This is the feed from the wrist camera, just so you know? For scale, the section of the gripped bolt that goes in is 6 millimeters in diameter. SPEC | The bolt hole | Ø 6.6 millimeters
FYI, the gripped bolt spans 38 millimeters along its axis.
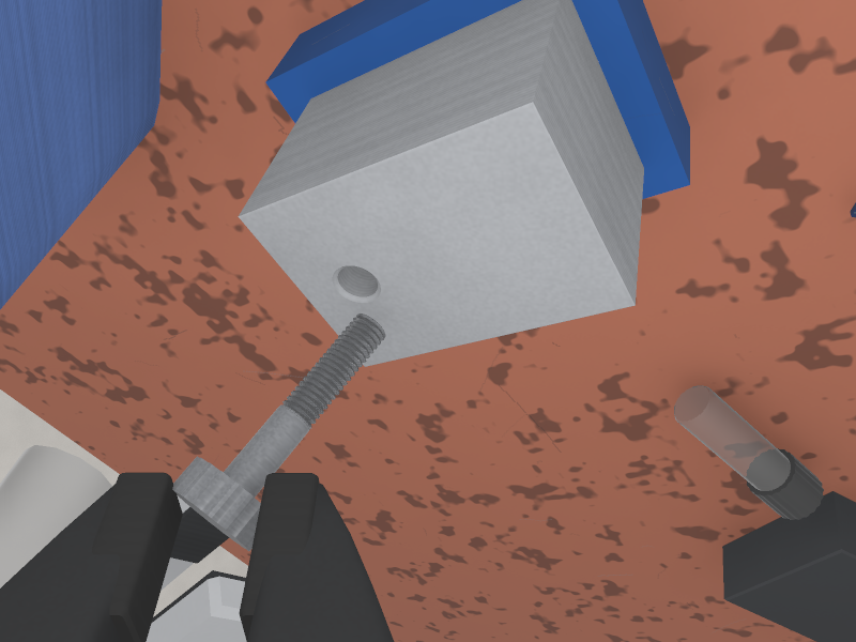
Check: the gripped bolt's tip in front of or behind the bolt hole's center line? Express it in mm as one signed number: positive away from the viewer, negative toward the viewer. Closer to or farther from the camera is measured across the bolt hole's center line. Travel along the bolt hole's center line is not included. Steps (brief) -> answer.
Tip at [371, 325], bolt hole at [356, 284]
Gap along the axis ≈ 3.4 mm
Pushed straight in, it lands at [377, 310]
Its miss has a component of 16.2 px away from the viewer
Scale that way ≈ 4.2 px/mm
Offset = 16.2 / 4.2 = 3.9 mm
Final answer: 3.9

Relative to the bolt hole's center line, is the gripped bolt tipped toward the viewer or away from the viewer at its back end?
Away

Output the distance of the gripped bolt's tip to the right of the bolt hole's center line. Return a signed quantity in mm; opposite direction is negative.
4.6

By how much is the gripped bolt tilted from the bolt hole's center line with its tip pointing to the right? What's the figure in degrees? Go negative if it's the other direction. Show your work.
Tip at [371, 325]
30 mm back along its center line: [247, 475]
If it were straight, that would be at [311, 484]
The difference has a component of 64.6 px to the left
At about 7.22 px/mm, that's 64.6 / 7.22 = 8.9 mm
Its back end leans asin(8.9 / 30) = 17° that way, so its tip points to the right
Final answer: 17
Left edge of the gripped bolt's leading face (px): [357, 314]
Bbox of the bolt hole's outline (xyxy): [336, 269, 376, 299]
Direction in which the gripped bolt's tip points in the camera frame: [0.57, -0.73, 0.38]
